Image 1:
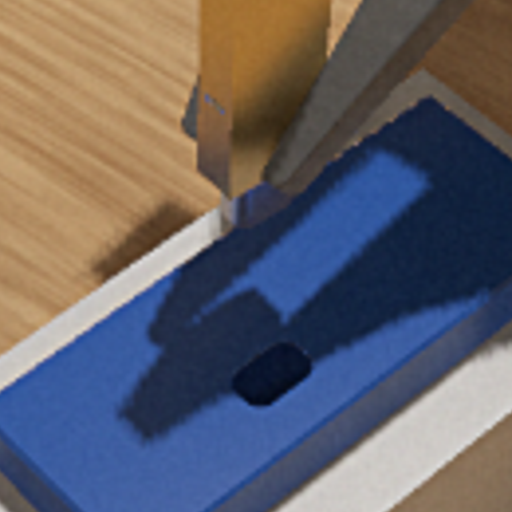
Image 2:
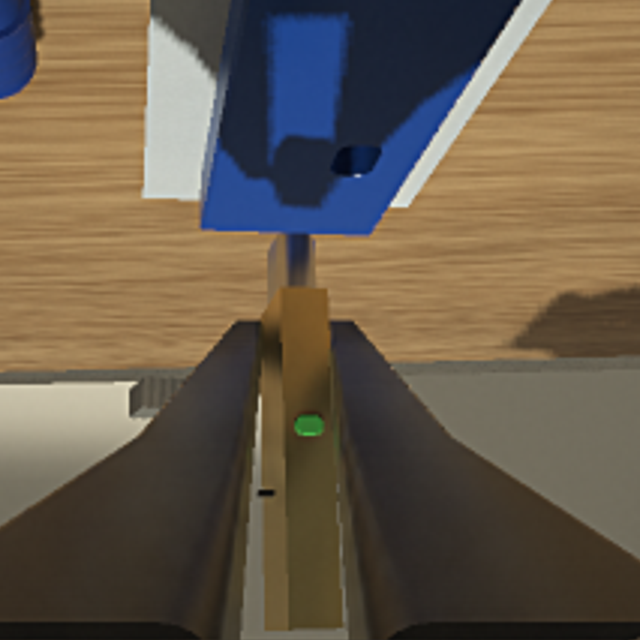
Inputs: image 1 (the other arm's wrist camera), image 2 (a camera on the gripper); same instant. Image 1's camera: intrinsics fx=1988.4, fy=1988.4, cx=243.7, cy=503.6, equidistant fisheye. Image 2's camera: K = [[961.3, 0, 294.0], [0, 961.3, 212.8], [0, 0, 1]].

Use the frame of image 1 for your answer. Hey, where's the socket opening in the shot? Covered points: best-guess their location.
(272, 373)
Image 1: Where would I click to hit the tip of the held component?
(257, 204)
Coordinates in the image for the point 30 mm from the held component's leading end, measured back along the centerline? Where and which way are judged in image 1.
(265, 12)
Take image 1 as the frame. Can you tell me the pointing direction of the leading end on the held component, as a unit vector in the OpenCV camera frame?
[-0.02, 0.53, 0.85]
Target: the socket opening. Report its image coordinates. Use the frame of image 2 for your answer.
(356, 161)
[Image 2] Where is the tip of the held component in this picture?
(290, 244)
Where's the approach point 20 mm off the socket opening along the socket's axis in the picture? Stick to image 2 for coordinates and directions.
(363, 300)
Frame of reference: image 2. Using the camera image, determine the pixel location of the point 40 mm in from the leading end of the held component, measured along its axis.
(300, 592)
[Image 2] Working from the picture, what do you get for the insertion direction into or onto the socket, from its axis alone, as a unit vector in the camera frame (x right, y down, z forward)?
[-0.02, -0.93, 0.38]
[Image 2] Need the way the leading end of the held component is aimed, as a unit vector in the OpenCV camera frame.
[-0.03, -0.92, 0.39]
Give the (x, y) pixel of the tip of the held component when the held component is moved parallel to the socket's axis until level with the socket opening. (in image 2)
(287, 134)
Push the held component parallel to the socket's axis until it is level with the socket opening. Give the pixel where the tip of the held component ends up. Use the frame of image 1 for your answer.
(255, 286)
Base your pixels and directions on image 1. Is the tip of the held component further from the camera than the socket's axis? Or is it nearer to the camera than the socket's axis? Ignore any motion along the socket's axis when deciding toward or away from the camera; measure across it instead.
further
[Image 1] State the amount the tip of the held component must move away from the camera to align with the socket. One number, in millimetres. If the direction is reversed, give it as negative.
-12.6
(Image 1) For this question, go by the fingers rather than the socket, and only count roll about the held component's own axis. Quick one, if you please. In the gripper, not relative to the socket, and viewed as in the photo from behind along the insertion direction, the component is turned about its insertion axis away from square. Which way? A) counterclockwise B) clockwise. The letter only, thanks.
B
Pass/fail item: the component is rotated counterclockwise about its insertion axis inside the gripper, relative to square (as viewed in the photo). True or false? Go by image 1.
False
